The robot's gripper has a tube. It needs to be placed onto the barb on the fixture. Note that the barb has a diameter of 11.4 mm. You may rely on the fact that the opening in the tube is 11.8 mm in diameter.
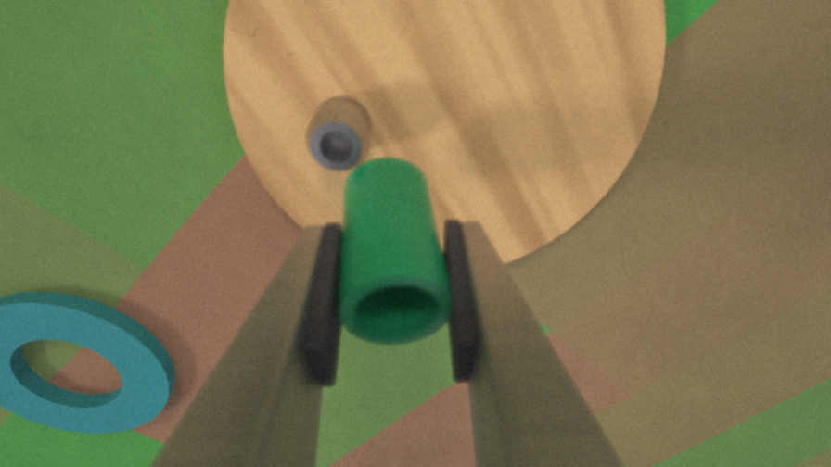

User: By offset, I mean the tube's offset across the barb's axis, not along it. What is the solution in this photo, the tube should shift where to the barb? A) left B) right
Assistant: A
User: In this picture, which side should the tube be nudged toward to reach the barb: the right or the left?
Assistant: It should be nudged toward the left.
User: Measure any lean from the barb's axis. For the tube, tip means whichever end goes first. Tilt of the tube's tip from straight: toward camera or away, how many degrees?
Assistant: Toward, 11°
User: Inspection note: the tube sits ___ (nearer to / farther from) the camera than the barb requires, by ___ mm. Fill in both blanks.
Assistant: Farther from, 6.3 mm
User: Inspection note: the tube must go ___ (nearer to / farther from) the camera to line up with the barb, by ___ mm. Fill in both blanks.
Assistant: Nearer to, 6.3 mm
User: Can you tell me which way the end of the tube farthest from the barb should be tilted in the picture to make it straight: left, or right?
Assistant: Left
